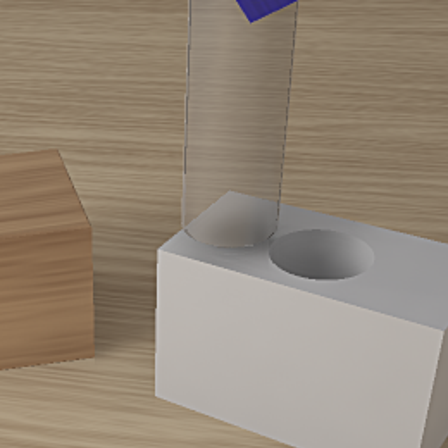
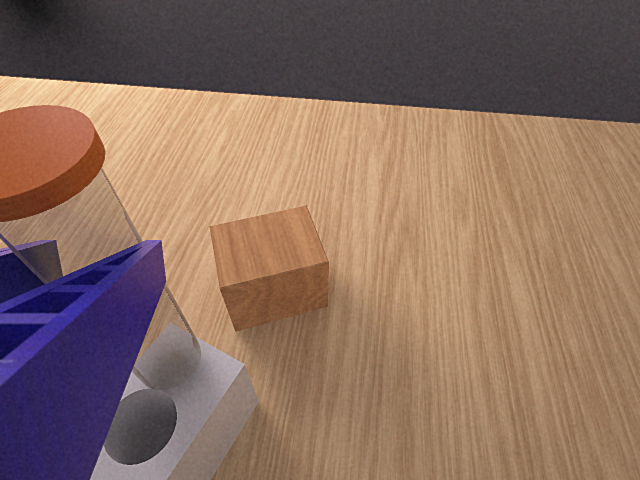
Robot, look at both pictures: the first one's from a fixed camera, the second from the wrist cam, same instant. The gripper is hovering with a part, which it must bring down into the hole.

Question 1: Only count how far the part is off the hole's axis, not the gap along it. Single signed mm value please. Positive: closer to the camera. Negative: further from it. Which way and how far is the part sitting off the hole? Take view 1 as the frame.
-4.6

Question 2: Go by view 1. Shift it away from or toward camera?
Toward
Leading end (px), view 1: (229, 227)
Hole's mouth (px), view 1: (321, 253)
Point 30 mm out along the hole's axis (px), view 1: (334, 143)
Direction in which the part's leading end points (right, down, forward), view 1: [0.07, 0.79, 0.60]
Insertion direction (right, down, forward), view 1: [0.07, 0.79, 0.60]
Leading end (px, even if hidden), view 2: (170, 359)
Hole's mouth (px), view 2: (140, 424)
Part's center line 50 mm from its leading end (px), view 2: (121, 293)
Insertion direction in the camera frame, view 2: [0.00, 0.63, 0.77]
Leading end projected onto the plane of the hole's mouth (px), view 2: (172, 363)
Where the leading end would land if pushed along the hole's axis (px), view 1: (228, 240)
